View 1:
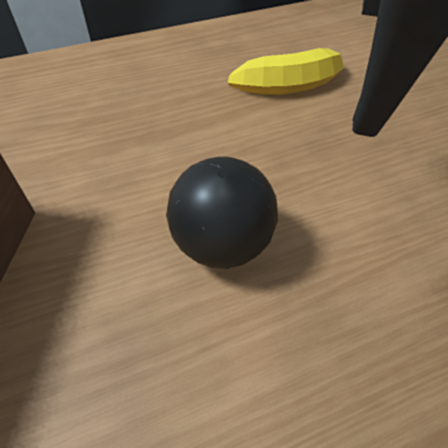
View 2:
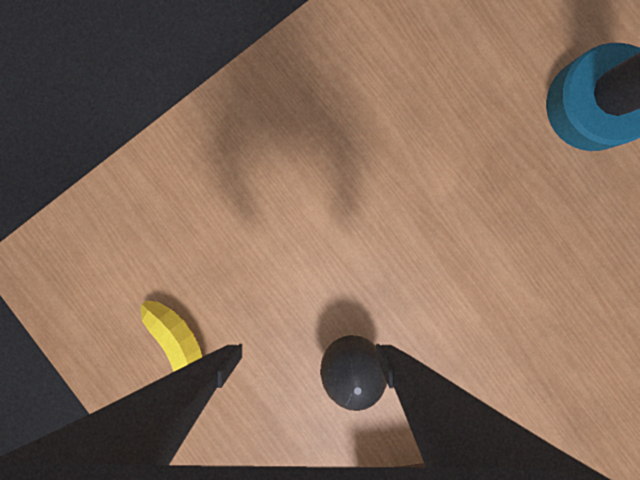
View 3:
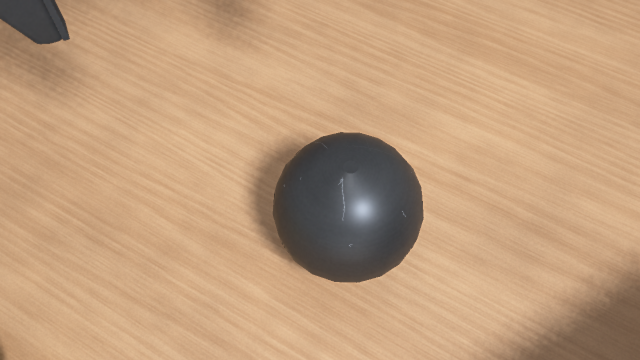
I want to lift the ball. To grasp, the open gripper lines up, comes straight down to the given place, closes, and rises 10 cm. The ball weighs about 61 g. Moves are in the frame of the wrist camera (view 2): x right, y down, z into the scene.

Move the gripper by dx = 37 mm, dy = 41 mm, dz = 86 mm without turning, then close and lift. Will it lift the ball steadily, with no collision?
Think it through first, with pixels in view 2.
Open fingertips: (311, 354) and (395, 354)
Their height above the table: 17 mm
Way in: clear.
The fingers overlap it by 41 mm from their tips.
Width at the pads: 56 mm
Once gripped, the pads press on it about 10° from head-on.
Weight: about 61 g
Center of mass: (353, 370), 9 mm horizontally from the middle of where it's gripped
The pads can hold that.
Answer: Yes
